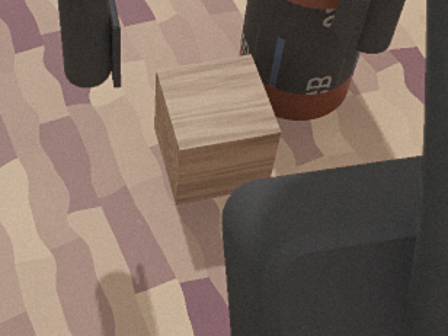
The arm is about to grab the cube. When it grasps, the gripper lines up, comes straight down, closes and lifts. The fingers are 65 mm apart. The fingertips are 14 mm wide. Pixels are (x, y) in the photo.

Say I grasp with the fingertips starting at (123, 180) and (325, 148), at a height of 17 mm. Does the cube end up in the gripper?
Yes
